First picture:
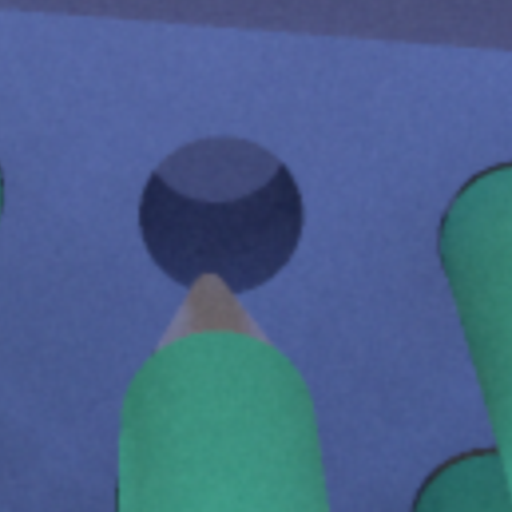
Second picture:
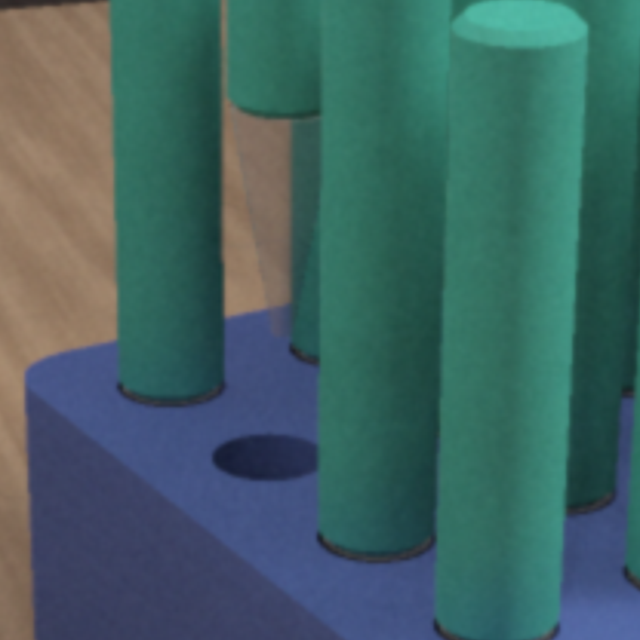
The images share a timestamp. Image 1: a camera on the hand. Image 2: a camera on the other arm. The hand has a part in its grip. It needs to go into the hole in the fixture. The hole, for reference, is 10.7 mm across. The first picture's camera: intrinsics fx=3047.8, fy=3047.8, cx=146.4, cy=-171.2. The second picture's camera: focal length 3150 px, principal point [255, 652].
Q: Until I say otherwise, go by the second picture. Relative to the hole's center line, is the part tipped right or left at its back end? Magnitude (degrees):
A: 0°

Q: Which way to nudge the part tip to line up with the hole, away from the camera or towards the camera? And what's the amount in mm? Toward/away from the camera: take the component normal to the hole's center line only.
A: 0 mm
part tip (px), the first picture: [209, 288]
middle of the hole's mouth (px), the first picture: [221, 216]
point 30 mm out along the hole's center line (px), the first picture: [230, 370]
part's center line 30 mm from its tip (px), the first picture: [221, 475]
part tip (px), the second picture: [282, 333]
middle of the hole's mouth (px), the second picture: [268, 457]
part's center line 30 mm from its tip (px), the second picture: [285, 14]
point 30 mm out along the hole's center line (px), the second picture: [268, 153]
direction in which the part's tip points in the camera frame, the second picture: [0.00, 0.89, 0.46]
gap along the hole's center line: 13 mm
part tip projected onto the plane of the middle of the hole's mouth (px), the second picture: [282, 458]
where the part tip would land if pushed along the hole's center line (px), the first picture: [206, 228]

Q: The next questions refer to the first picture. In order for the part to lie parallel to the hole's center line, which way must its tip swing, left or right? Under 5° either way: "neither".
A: neither
